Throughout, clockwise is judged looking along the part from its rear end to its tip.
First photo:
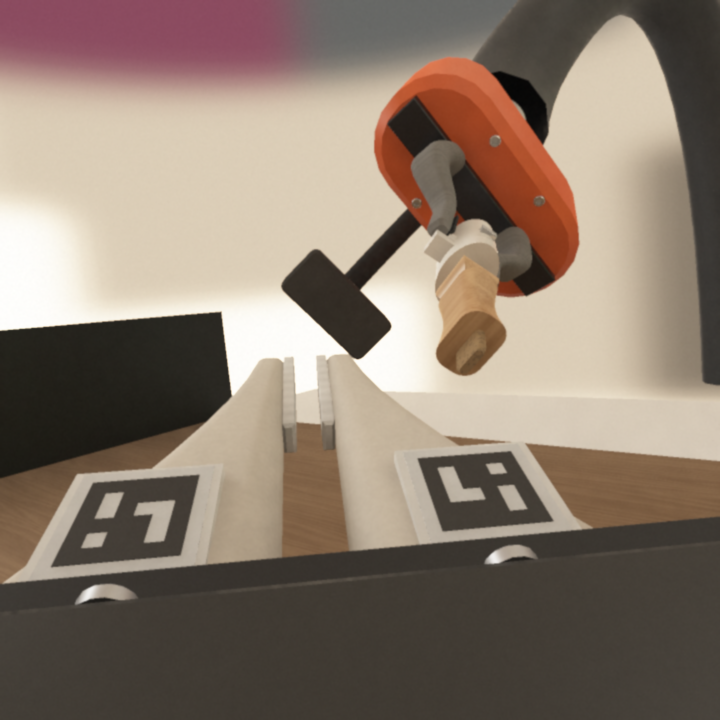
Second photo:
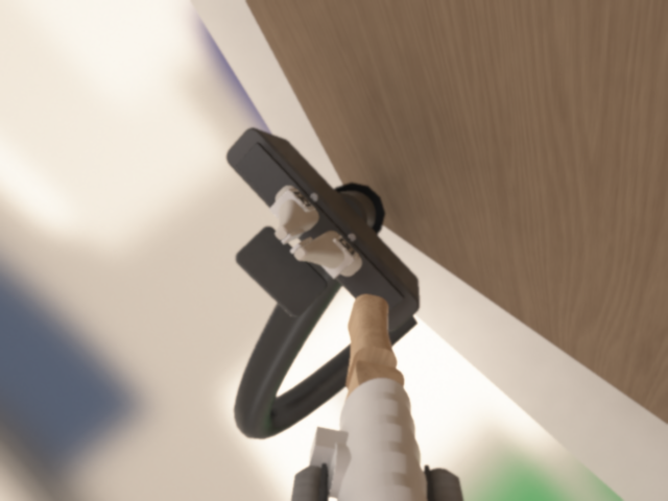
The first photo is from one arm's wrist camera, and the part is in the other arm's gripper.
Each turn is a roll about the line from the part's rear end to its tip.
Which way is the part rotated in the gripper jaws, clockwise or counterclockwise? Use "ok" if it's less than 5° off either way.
Clockwise

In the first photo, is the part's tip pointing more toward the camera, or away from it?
Toward
